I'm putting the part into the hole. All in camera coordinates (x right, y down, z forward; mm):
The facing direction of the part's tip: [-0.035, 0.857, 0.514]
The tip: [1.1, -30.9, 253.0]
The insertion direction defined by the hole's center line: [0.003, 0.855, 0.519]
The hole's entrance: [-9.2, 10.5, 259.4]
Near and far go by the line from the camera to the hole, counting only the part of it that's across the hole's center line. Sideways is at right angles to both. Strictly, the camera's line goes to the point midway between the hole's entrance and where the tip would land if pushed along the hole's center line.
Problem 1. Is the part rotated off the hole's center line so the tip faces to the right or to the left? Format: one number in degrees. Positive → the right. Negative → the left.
-2.2
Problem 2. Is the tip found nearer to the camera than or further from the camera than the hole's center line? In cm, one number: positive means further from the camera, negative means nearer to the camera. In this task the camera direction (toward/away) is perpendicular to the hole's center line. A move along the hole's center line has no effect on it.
1.6
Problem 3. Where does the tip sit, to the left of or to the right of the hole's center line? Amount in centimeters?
Right, 1.1 cm
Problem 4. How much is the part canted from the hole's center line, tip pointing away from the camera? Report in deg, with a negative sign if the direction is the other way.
-0.3
